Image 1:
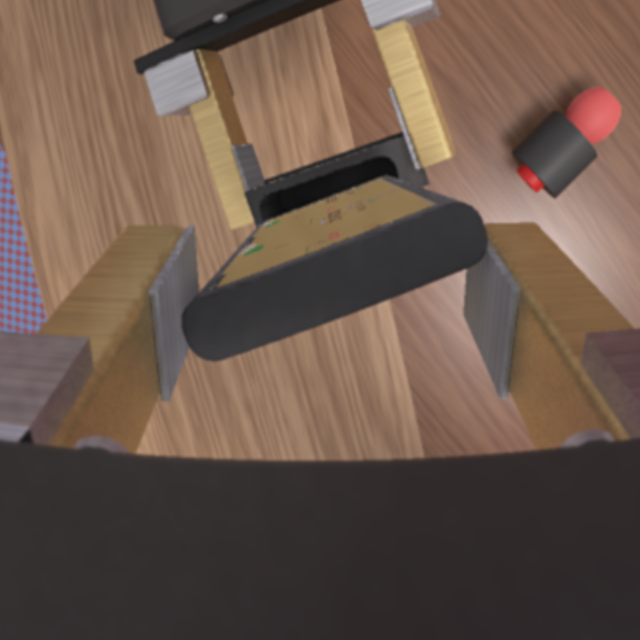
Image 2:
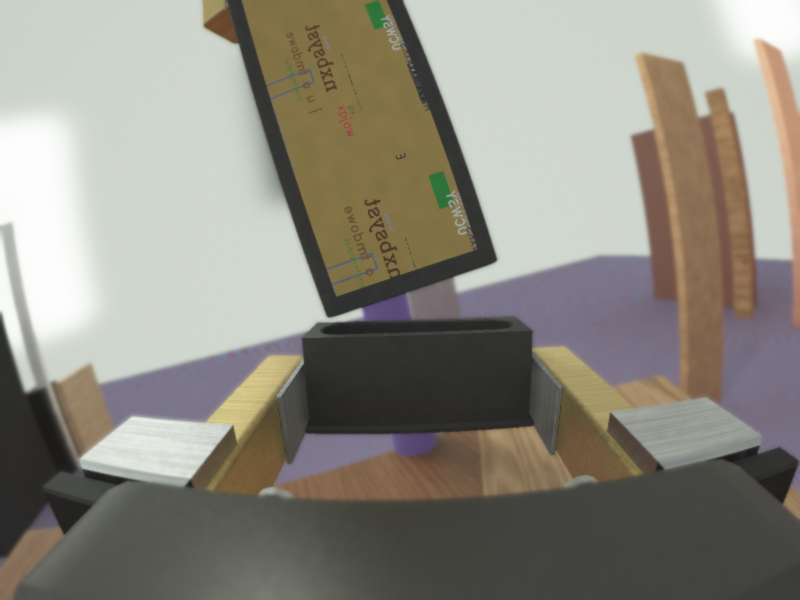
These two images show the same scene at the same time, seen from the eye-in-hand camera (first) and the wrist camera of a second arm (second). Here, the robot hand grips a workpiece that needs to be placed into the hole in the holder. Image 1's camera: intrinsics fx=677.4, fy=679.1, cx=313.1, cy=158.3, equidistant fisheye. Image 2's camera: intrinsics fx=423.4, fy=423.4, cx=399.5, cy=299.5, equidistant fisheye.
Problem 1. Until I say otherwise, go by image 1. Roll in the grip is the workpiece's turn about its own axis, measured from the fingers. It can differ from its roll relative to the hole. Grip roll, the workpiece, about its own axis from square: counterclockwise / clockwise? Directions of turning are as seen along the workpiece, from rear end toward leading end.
counterclockwise

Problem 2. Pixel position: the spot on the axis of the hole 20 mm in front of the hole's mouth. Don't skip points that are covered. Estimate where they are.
[309, 202]

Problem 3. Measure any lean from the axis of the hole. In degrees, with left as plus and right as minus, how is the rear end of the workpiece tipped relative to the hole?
-16°

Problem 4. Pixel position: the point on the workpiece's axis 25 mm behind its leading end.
[328, 222]

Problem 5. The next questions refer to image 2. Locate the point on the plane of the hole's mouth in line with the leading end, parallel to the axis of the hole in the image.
[413, 321]

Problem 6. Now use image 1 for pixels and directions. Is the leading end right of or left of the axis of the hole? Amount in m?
0.0030 m right

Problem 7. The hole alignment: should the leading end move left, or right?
left

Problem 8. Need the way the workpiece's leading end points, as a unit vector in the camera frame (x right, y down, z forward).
[0.01, -0.01, 1.00]

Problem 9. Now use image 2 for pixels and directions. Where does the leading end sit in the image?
[412, 288]

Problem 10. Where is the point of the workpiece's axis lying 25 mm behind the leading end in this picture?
[382, 199]

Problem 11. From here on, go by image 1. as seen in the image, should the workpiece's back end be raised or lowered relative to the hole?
it should be lowered.

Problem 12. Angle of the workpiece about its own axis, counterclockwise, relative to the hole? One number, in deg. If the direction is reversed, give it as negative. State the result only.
2

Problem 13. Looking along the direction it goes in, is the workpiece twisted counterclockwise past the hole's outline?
Yes.

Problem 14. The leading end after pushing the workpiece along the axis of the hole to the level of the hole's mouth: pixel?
[335, 209]

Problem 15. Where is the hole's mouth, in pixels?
[326, 192]

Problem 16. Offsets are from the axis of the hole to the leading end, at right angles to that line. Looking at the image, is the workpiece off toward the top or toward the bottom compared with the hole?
It's off toward the bottom of the image.

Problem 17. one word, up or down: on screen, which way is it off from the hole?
down

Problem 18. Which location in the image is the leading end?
[327, 214]

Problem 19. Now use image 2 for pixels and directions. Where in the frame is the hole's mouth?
[416, 326]

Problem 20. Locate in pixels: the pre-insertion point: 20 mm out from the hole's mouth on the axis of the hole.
[414, 248]
